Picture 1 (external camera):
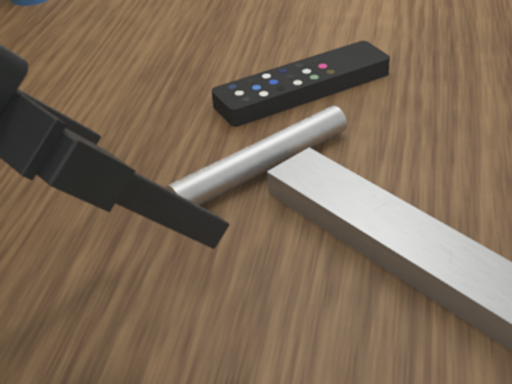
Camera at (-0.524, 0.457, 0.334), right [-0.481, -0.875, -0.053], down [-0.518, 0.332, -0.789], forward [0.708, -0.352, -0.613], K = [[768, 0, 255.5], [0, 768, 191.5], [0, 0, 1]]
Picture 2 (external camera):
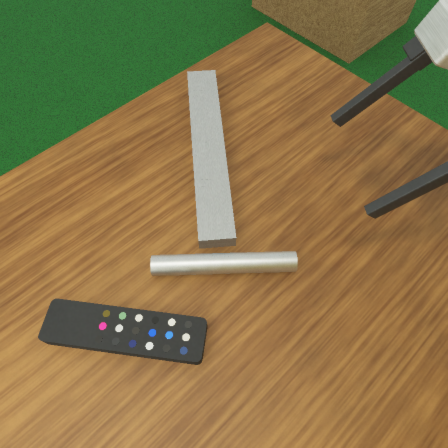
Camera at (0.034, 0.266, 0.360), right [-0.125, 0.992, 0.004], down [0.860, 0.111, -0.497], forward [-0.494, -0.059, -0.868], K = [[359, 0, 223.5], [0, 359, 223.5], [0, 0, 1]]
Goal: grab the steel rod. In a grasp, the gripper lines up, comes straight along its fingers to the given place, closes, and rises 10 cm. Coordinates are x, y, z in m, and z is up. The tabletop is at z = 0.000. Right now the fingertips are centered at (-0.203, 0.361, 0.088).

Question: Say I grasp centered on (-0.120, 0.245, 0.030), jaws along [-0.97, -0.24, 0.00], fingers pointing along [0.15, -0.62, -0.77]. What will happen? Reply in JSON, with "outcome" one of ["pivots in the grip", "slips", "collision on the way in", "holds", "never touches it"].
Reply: {"outcome": "never touches it"}
